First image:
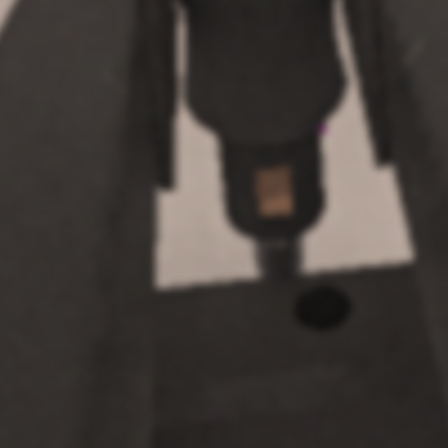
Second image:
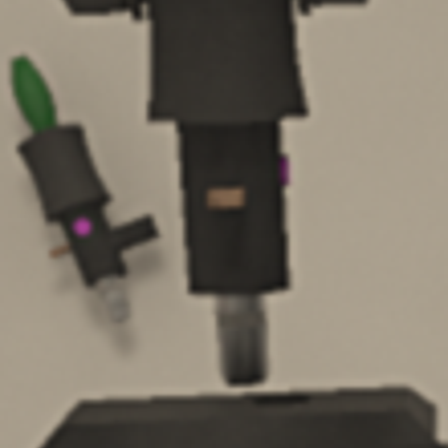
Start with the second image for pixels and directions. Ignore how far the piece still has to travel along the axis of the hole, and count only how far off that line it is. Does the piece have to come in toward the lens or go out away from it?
in
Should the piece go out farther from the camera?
No
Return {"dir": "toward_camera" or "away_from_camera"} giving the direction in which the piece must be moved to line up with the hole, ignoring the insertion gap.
{"dir": "toward_camera"}
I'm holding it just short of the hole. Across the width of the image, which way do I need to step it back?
To the right.
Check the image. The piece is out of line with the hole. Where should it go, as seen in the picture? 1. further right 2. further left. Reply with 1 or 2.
1
